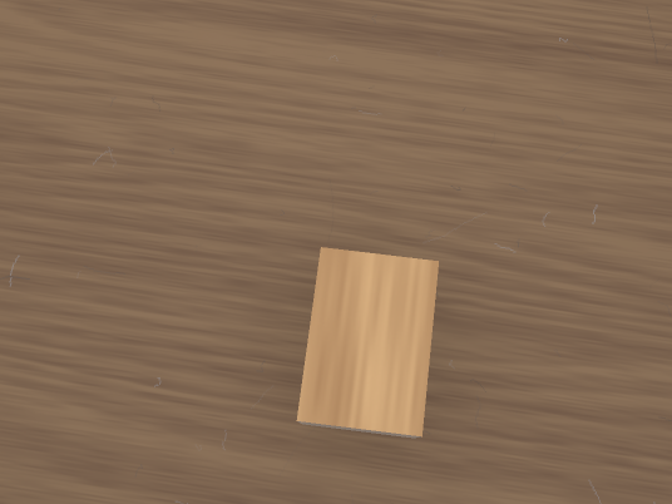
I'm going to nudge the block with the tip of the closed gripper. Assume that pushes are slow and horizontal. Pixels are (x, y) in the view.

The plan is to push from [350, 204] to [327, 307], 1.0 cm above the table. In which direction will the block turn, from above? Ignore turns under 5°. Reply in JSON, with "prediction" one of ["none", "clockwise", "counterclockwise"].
{"prediction": "counterclockwise"}
